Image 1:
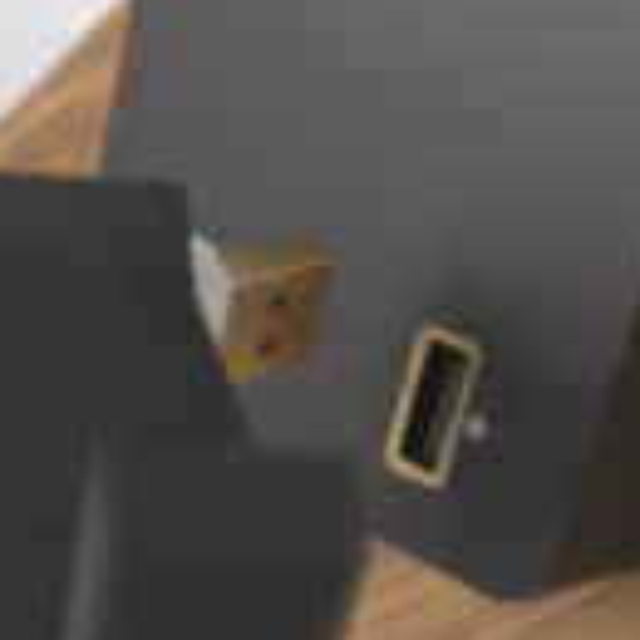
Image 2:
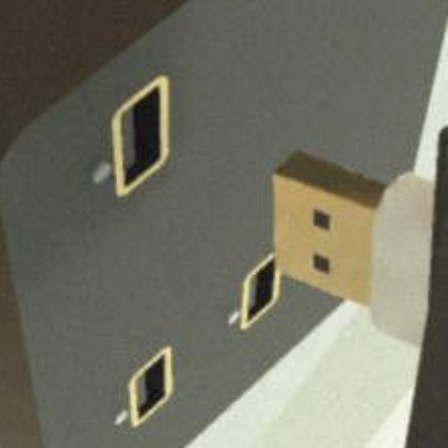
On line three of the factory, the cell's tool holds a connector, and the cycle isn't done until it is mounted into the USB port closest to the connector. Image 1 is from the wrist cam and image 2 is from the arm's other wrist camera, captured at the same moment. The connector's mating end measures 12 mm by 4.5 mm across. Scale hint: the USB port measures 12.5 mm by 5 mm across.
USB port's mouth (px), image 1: (432, 406)

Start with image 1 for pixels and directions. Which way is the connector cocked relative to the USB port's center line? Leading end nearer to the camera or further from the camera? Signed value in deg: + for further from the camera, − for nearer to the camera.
-17

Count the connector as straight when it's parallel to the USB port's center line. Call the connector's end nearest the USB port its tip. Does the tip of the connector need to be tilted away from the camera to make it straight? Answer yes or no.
yes

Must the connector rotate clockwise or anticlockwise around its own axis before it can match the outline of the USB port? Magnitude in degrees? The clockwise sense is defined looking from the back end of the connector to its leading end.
anticlockwise, 15 degrees

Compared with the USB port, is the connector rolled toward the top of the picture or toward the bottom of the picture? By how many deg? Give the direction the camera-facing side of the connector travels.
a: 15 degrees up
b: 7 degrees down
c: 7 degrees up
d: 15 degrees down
d

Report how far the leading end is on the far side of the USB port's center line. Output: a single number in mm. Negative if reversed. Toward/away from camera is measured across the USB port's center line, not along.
4
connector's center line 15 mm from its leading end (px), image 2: (416, 263)
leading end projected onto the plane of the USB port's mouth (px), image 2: (202, 139)
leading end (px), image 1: (311, 296)
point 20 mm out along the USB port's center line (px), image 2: (298, 273)

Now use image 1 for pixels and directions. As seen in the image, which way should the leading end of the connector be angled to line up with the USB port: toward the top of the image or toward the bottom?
bottom

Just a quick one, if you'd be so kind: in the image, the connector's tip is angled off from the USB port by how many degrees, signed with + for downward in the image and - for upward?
-8°

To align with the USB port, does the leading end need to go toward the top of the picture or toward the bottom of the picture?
down
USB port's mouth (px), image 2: (141, 137)
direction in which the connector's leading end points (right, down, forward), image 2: [-0.87, -0.38, 0.31]
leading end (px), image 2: (284, 210)
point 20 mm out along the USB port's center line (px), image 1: (291, 426)
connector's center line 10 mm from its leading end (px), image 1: (217, 321)
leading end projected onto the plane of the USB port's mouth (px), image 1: (389, 290)

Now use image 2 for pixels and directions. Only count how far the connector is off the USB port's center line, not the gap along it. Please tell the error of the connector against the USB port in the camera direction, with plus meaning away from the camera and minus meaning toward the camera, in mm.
+11 mm

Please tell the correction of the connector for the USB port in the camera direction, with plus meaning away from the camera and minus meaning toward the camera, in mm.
-11 mm
